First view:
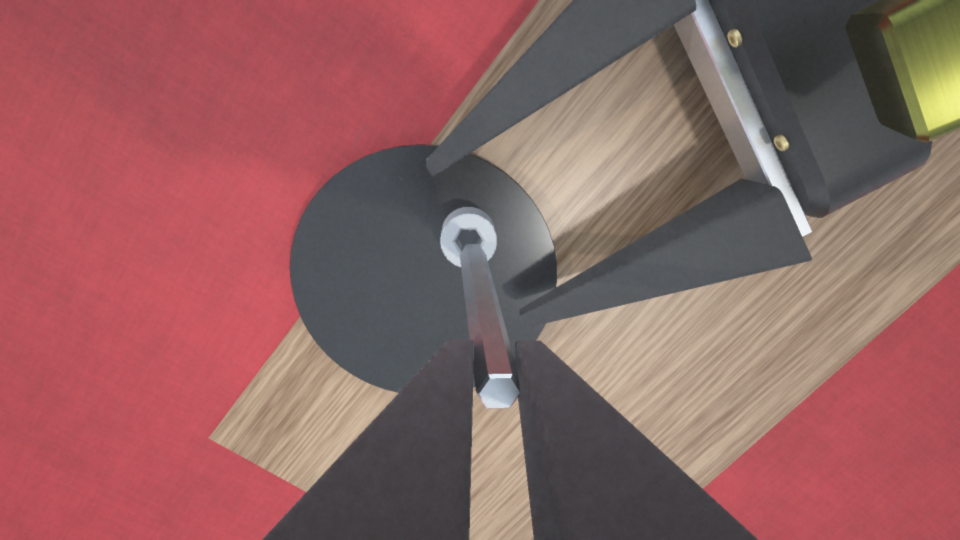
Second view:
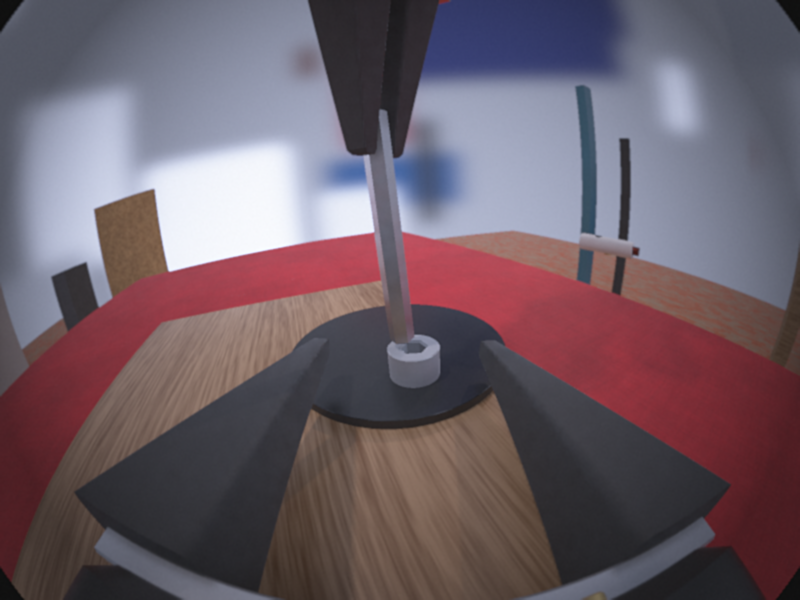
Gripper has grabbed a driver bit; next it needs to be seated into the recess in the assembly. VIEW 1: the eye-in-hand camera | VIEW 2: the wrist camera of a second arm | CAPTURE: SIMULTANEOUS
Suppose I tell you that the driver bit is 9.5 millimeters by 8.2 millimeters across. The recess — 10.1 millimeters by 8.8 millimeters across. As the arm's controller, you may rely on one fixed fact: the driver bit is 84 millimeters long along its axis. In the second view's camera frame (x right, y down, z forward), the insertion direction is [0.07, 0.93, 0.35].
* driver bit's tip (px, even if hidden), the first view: [472, 254]
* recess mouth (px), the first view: [468, 241]
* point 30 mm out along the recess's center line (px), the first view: [470, 268]
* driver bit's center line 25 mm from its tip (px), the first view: [478, 281]
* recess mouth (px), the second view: [413, 346]
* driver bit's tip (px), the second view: [402, 339]
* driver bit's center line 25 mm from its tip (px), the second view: [394, 277]
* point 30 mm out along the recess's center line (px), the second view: [409, 271]
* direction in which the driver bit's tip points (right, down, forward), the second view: [0.12, 0.92, 0.36]
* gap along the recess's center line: 3.0 mm
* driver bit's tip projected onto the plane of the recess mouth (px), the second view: [402, 346]
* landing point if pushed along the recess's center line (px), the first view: [472, 252]

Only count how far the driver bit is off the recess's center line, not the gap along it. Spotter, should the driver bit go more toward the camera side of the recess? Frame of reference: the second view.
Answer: Yes

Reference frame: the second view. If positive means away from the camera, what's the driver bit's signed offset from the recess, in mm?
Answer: +0.9 mm

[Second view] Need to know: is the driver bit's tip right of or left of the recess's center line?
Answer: left

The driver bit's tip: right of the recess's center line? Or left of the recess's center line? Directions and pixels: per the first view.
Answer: right

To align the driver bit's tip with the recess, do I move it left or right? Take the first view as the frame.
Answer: left
